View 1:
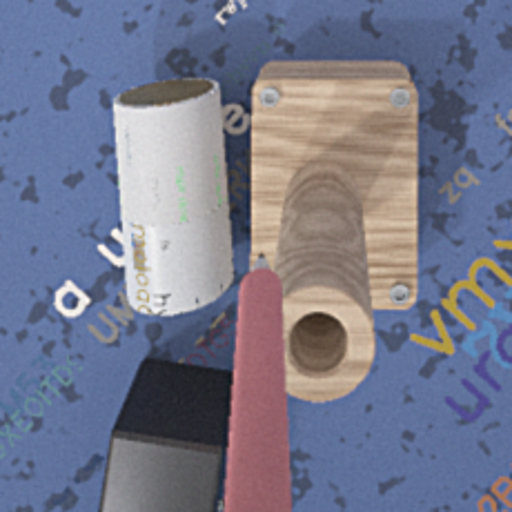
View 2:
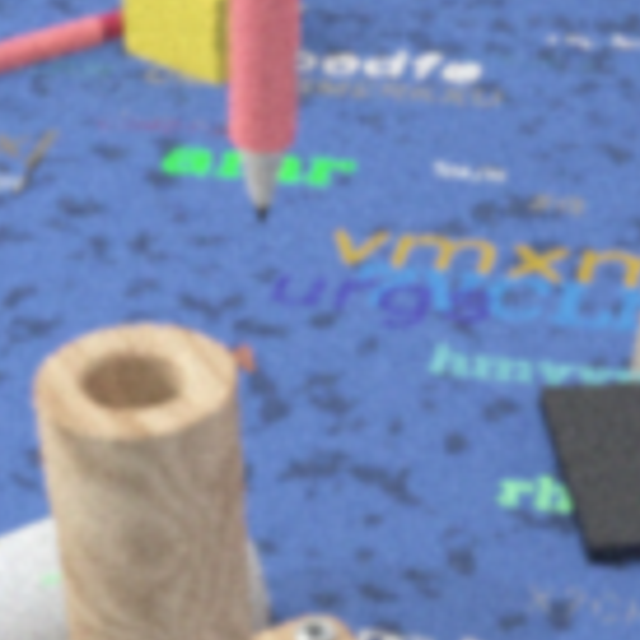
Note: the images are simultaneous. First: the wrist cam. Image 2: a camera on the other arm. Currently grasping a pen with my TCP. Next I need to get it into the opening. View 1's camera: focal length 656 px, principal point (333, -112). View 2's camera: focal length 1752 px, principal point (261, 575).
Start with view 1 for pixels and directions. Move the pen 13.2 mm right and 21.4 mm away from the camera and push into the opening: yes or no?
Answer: No. Tilt the pen's back end 6 deg left, pivoting on its leading end. Then make that move, and guide it straight in.
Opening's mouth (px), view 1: (318, 344)
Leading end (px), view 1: (261, 254)
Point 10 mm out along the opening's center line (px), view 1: (317, 379)
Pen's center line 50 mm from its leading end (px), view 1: (258, 474)
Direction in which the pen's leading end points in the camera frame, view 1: [-0.10, 0.04, 0.99]
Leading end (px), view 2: (262, 222)
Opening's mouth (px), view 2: (135, 377)
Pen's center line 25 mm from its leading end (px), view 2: (264, 31)
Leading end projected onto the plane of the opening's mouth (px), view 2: (264, 284)
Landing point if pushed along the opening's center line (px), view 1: (266, 232)

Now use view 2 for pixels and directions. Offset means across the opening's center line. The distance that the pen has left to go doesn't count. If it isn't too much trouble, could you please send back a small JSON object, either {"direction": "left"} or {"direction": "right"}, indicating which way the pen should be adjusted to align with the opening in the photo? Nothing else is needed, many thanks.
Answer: {"direction": "left"}
